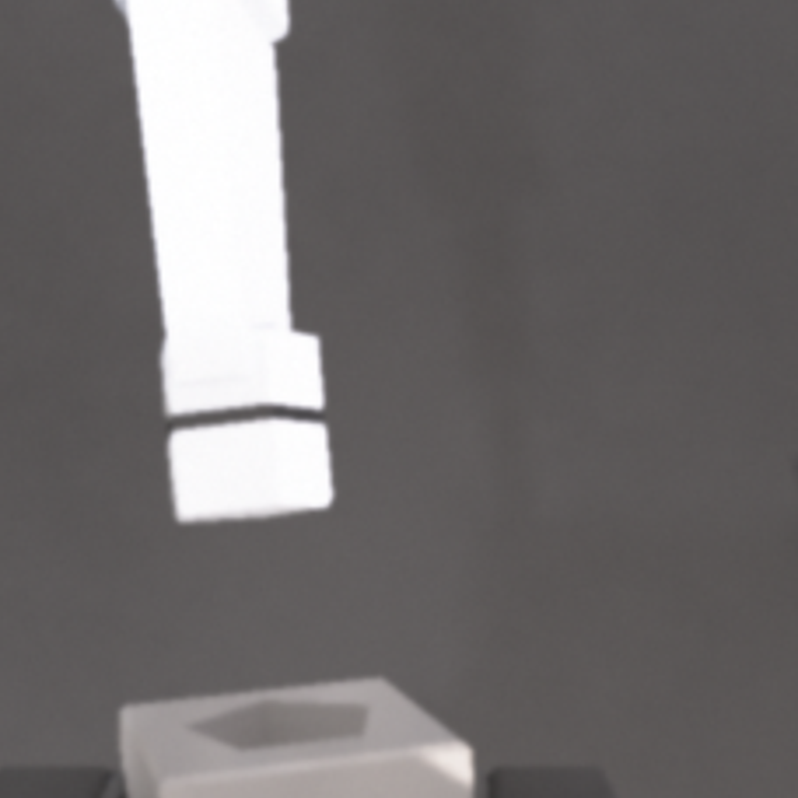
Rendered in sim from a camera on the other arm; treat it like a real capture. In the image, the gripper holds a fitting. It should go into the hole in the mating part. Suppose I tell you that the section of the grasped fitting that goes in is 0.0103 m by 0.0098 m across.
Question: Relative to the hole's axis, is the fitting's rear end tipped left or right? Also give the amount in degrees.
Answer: Left, 2 deg
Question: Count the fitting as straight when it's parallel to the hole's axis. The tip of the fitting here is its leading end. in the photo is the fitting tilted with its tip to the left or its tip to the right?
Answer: right
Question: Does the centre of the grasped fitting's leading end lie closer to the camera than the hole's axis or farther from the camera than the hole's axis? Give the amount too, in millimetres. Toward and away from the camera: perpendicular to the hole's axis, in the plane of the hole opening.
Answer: Farther, 3.3 mm
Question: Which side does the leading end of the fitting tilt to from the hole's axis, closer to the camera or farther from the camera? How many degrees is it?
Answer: Closer, 11 deg
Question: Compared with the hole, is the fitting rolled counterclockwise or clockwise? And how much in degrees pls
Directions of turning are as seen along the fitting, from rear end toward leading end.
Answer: Clockwise, 24 deg
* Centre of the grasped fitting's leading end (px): [246, 512]
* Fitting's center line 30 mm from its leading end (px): [208, 61]
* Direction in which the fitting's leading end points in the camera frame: [0.10, 0.98, -0.15]
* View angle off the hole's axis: 76 deg
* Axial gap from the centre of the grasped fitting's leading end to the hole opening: 12.8 mm
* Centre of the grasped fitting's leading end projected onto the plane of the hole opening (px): [256, 711]
